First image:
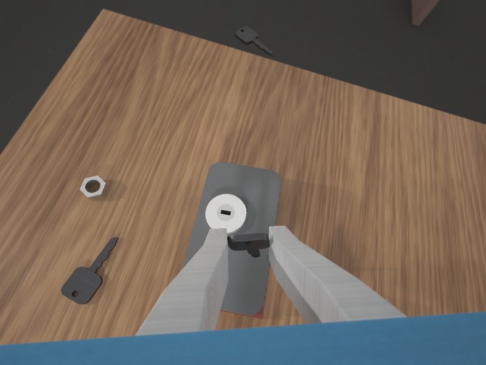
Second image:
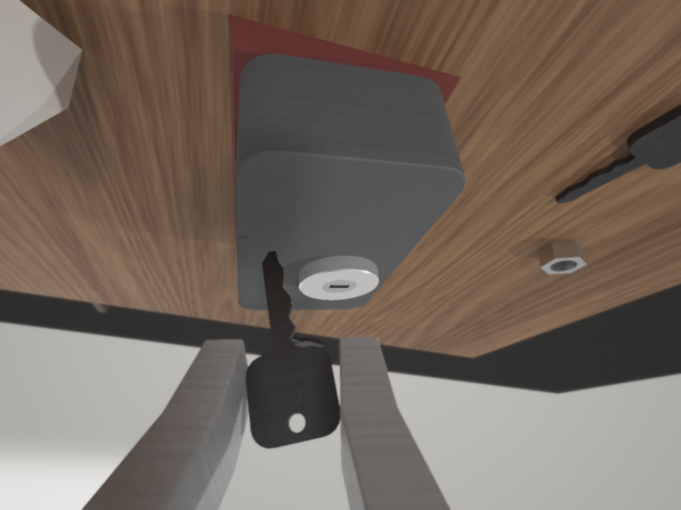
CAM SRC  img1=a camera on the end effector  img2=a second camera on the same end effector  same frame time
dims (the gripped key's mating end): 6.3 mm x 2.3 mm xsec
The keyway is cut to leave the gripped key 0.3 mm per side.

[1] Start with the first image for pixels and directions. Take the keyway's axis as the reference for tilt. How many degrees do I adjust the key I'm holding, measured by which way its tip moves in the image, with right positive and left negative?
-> -7°
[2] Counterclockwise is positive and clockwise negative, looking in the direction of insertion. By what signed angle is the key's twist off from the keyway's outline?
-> +14°
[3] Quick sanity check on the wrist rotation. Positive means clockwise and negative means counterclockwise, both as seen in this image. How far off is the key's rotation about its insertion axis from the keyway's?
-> -14°
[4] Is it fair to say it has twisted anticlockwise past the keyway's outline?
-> Yes
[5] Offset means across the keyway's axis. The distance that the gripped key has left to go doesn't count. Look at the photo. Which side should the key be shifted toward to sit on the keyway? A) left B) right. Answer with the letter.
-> A
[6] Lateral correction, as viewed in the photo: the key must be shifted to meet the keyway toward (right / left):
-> Left
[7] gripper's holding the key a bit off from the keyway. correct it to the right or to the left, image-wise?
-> to the left
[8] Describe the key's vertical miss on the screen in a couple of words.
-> Too far down
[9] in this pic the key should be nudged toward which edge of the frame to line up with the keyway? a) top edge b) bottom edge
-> a
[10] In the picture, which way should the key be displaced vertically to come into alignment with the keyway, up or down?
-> Up
